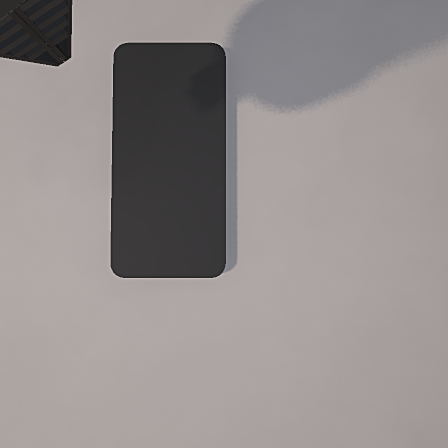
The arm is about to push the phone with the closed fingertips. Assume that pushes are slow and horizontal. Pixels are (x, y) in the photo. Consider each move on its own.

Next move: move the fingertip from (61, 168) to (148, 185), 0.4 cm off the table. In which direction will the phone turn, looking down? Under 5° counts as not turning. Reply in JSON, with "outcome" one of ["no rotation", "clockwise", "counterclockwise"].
{"outcome": "counterclockwise"}

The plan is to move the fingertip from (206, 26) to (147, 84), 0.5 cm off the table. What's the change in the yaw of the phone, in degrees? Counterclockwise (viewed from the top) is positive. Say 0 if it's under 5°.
17

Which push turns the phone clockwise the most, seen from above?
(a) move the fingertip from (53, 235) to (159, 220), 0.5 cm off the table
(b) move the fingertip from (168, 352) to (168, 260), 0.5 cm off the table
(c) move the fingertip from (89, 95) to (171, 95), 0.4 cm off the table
(c)
